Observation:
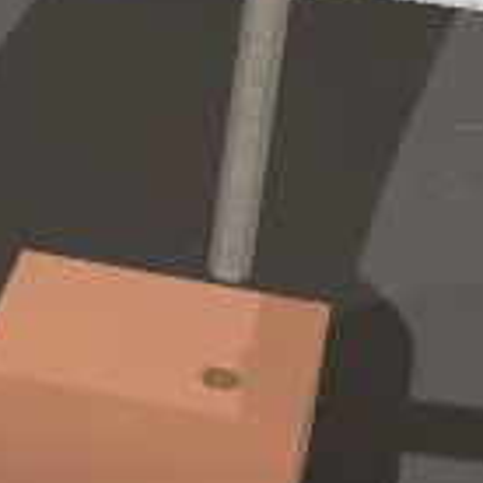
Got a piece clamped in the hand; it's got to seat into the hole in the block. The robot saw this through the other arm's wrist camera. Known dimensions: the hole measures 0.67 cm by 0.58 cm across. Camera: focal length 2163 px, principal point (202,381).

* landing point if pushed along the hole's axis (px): (216,375)

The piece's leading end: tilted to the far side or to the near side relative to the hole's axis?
near side

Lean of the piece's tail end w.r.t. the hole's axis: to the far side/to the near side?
far side
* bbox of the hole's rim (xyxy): [200, 363, 241, 388]
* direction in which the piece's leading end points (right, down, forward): [-0.12, 0.85, 0.52]

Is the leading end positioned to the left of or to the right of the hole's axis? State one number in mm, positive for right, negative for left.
-1

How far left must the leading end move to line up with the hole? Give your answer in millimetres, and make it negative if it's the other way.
-1
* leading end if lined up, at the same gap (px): (233,274)
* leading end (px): (228,274)
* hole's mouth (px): (221,375)

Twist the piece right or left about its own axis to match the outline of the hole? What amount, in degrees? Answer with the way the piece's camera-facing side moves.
Unclear from this view: probably between 11 degrees left and 23 degrees right. I'd look again from closer, or from another side.
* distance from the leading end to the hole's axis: 1 mm
